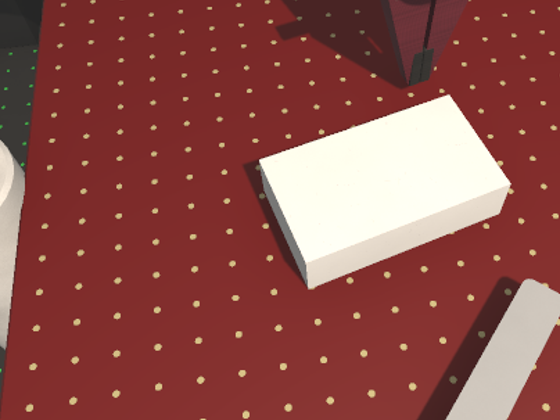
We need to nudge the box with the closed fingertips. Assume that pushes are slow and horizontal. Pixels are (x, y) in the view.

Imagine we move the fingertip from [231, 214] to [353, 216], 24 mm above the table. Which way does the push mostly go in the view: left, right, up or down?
right

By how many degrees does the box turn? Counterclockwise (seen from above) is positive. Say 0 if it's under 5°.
12
